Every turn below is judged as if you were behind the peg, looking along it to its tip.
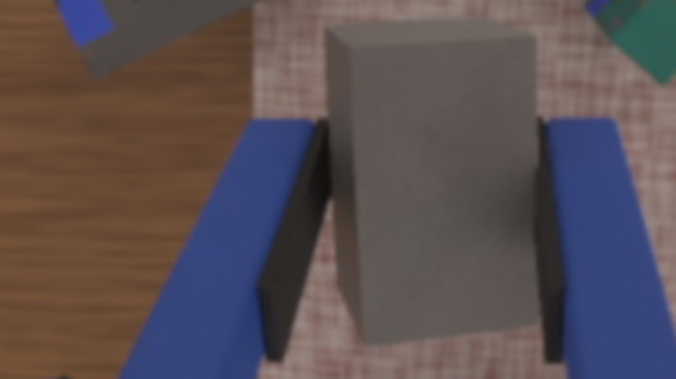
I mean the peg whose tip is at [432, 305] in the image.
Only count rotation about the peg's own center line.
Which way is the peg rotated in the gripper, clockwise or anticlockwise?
anticlockwise
